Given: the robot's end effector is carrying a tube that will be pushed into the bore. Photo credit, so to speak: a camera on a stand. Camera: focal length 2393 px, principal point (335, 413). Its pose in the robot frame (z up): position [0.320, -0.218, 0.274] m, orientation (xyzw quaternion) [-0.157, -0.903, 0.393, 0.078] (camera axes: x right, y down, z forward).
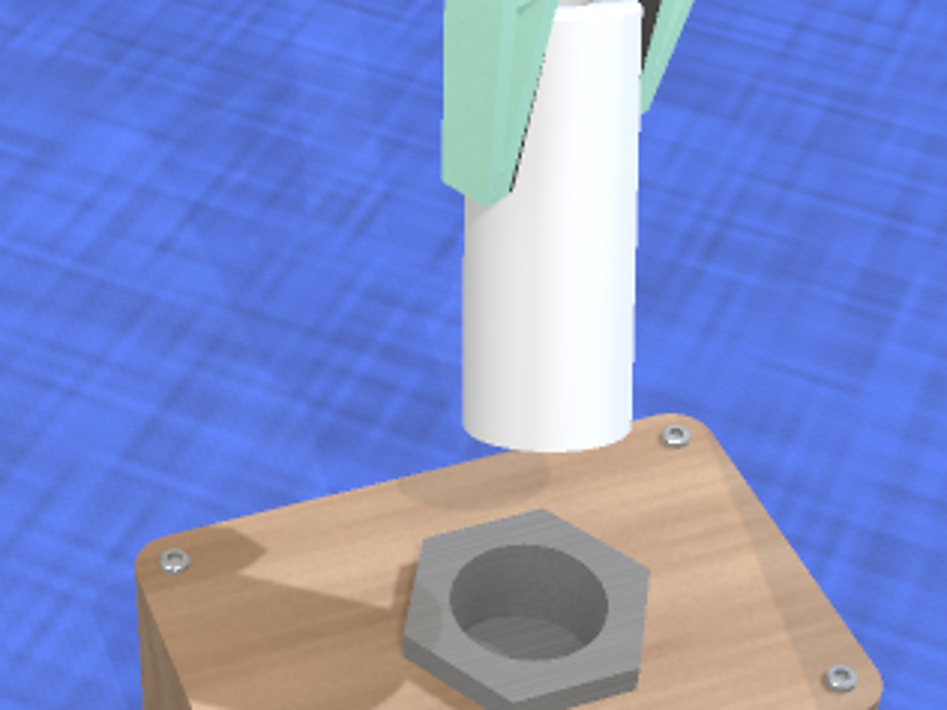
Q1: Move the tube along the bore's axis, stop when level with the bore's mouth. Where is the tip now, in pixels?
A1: (529, 595)
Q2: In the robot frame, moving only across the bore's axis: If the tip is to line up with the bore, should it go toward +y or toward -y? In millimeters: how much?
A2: +y, 1.0 mm
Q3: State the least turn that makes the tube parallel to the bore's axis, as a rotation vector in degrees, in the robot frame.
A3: [-24, 7, 0]
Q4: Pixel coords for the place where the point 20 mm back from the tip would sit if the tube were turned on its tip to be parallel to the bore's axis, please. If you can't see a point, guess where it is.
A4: (560, 299)
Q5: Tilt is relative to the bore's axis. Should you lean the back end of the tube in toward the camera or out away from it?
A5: toward
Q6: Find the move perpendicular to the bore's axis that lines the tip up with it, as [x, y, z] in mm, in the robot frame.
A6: [0.5, 1.0, 0.0]
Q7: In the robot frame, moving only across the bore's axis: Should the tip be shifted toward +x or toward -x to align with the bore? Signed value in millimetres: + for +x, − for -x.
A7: 0.5
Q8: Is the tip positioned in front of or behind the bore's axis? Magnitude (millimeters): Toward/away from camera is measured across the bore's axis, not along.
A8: behind, 1.1 mm
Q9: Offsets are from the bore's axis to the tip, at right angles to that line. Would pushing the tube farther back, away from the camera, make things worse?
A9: Yes
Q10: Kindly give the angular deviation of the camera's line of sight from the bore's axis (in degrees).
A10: 43.0 deg
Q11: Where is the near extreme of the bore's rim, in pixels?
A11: (522, 660)
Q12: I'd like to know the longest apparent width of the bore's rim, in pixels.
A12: 159 px
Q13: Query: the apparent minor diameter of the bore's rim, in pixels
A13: 115 px
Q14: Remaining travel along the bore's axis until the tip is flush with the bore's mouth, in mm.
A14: 30.6 mm
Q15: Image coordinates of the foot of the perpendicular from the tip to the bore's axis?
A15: (546, 431)
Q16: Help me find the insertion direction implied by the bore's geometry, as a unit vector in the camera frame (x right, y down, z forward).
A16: [-0.02, 0.73, 0.68]
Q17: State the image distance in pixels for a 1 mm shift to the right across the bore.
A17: 7.7
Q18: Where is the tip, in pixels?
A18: (547, 424)
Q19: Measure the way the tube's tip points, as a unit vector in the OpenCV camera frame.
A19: [0.01, 0.95, 0.31]
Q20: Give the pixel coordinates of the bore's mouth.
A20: (528, 601)
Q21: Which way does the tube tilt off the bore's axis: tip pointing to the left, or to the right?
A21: right
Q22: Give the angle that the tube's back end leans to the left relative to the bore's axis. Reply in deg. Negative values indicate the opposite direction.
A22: 4.9
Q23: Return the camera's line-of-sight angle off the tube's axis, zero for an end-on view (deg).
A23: 71.7 deg
